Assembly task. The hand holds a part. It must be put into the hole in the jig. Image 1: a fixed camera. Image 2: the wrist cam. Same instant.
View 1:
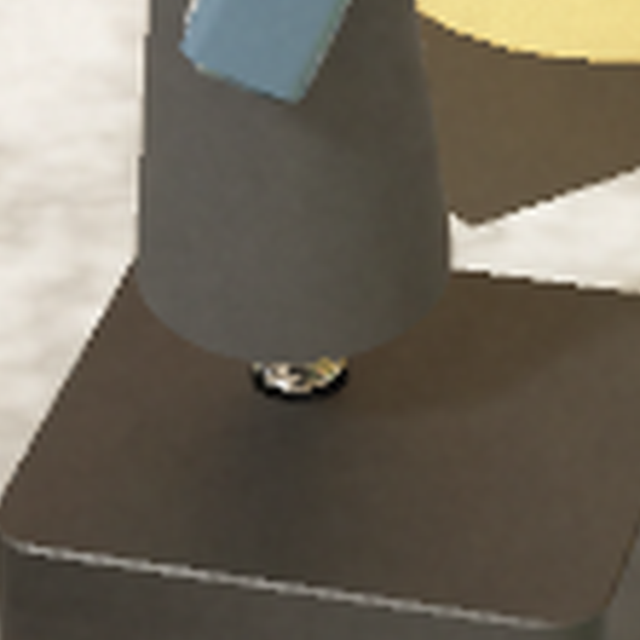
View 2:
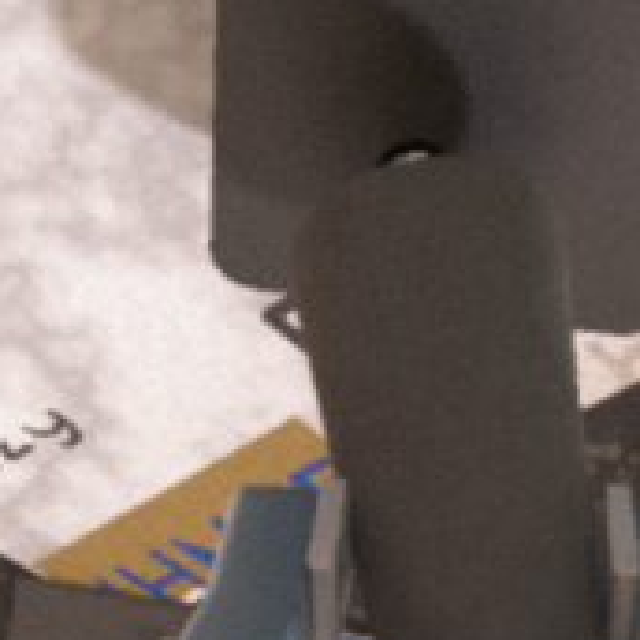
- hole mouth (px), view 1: (299, 376)
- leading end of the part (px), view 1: (298, 363)
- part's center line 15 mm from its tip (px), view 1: (292, 231)
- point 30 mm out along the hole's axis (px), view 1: (294, 77)
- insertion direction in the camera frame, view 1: [0.03, 0.87, 0.49]
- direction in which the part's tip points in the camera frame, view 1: [0.06, 0.78, 0.62]
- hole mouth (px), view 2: (416, 174)
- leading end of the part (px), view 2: (413, 182)
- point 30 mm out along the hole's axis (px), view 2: (402, 397)
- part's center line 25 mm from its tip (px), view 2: (444, 366)
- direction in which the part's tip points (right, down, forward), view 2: [-0.11, -0.85, 0.52]
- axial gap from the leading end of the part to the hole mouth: 1.2 mm
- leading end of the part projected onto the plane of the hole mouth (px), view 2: (414, 174)
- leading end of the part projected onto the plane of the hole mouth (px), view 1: (299, 374)
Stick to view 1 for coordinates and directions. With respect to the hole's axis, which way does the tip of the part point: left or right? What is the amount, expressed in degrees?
1° right
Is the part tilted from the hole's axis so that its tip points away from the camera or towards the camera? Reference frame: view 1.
away
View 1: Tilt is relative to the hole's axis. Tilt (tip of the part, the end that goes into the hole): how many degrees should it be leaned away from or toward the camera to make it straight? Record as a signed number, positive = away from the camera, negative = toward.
-9°
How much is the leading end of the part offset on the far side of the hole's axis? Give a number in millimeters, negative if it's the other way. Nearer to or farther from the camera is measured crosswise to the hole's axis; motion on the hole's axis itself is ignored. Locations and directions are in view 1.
0.2
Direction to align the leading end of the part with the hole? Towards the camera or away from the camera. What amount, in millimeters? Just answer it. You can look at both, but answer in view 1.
0.2 mm towards
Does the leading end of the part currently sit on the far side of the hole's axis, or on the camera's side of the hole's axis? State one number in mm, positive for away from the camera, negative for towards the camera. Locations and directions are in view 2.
0.1
